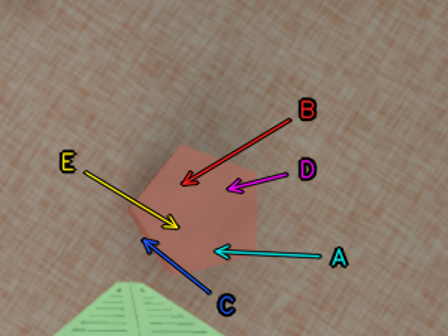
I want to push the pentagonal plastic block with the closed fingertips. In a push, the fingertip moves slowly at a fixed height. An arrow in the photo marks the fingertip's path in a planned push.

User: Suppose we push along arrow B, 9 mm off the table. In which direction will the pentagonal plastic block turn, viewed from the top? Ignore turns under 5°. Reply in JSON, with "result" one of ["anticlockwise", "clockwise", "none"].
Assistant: {"result": "anticlockwise"}
